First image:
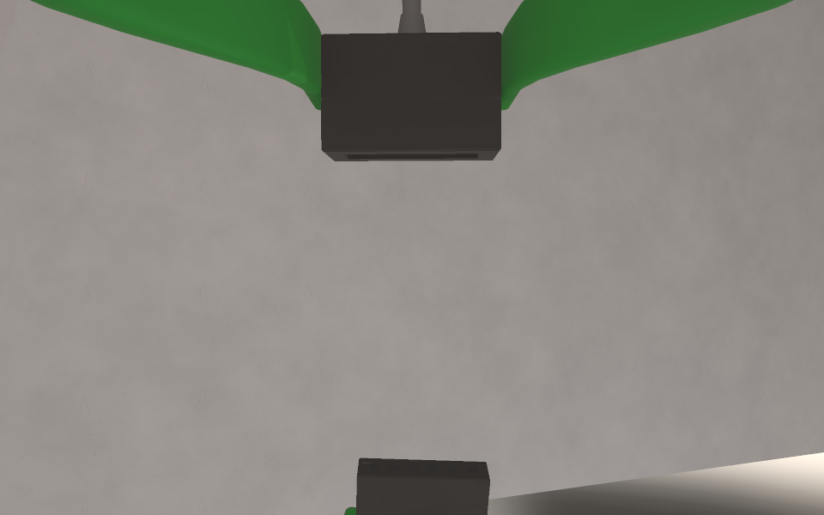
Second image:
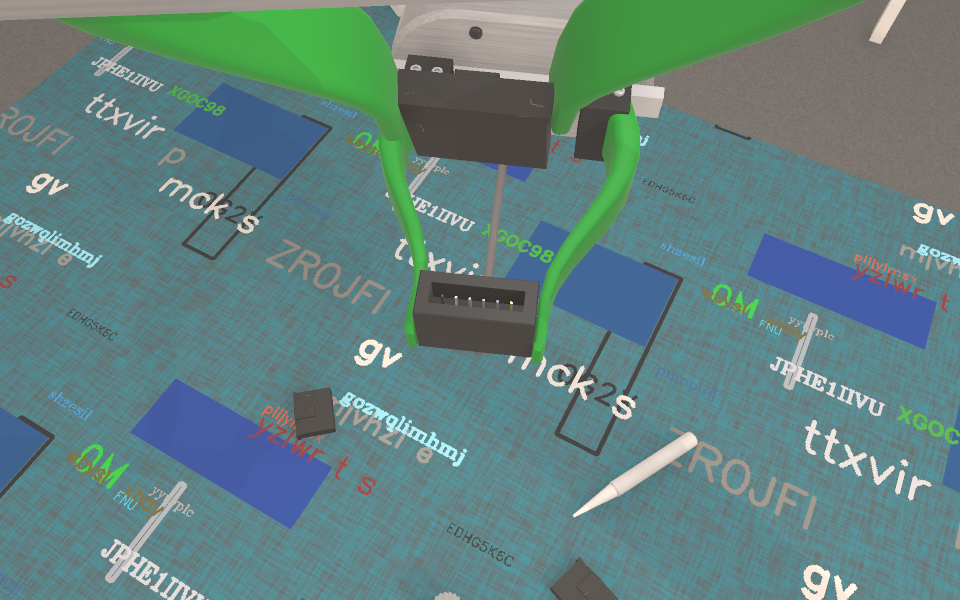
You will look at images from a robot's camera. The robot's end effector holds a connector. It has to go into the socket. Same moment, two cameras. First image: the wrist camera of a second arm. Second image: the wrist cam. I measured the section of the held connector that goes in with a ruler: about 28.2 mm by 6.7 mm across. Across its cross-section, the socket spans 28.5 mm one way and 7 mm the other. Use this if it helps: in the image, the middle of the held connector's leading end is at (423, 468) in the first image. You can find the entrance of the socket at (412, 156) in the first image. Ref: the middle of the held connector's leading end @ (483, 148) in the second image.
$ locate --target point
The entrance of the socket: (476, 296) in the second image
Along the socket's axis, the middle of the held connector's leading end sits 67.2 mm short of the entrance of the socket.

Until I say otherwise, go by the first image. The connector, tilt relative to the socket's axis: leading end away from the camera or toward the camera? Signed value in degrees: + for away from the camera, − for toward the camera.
-15

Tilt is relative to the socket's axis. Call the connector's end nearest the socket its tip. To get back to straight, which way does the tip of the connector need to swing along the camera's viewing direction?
Away from the camera

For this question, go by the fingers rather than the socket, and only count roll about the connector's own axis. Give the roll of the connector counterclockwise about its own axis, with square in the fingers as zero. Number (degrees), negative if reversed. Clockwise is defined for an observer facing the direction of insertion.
-11

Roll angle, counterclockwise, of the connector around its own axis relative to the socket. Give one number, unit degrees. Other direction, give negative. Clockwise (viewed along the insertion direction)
-3

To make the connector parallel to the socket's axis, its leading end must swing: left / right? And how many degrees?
left, 3°

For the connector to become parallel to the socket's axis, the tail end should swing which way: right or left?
right
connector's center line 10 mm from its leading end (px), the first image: (421, 507)
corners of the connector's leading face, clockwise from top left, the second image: (423, 128), (550, 141), (546, 169), (417, 156)
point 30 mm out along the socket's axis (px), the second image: (475, 242)
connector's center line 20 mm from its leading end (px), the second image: (474, 102)
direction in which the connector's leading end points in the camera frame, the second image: [0.09, 0.24, 0.97]
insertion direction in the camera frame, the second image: [0.01, 0.47, 0.88]
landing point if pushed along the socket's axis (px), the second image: (485, 295)
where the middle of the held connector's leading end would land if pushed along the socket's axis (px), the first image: (423, 155)

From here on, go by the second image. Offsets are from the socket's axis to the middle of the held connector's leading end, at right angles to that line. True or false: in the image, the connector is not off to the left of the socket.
True

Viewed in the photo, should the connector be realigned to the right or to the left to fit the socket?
Left
